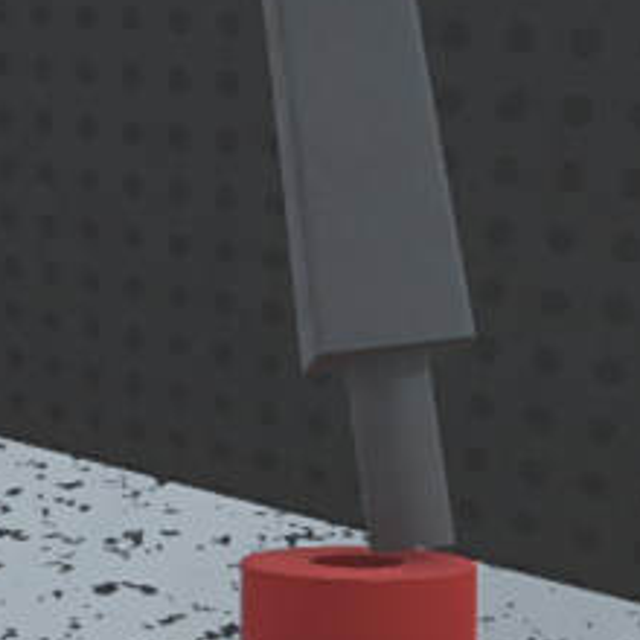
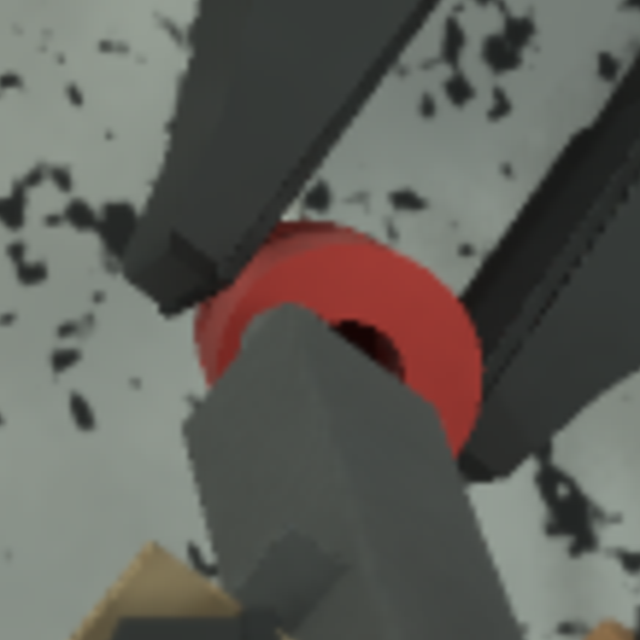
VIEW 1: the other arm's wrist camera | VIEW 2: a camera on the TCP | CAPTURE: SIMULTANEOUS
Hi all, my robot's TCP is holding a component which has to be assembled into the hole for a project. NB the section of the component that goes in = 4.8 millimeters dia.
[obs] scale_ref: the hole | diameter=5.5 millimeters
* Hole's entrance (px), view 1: (357,561)
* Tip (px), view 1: (412,549)
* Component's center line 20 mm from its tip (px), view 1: (365,213)
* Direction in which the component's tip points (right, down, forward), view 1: [0.12, 0.99, -0.12]
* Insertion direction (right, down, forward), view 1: [0.00, 1.00, 0.02]
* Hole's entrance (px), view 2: (349,375)
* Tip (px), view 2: (287,349)
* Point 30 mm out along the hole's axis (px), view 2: (437,469)
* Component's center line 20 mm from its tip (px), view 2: (330,488)
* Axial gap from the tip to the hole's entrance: 0.6 mm
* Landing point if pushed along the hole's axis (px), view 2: (286,348)
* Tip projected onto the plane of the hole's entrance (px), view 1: (412,559)
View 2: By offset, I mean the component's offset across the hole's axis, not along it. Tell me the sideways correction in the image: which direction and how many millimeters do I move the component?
Right, 3.1 mm
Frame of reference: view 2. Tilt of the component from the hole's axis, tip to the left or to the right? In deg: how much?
0°
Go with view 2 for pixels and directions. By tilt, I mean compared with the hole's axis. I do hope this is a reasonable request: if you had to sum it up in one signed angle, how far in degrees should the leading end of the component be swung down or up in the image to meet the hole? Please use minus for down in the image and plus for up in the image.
-11°
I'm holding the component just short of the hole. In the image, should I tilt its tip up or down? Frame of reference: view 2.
Down
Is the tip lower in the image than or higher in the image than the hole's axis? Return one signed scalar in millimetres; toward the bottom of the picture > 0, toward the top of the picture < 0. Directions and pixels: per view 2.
-1.4
